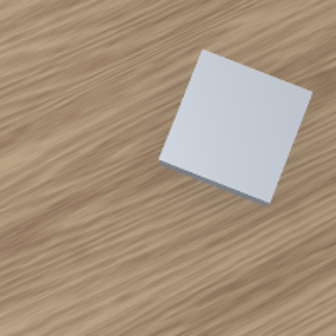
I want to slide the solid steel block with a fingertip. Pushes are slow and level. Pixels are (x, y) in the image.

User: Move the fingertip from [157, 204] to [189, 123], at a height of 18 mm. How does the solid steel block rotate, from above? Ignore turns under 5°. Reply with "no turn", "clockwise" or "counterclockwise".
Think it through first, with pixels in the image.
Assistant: In the image, it goes mostly up.
The center of mass is at [234, 129].
The push's line passes left of the center of mass.
Pushing up, left of the center of mass, turns it clockwise.
Answer: clockwise
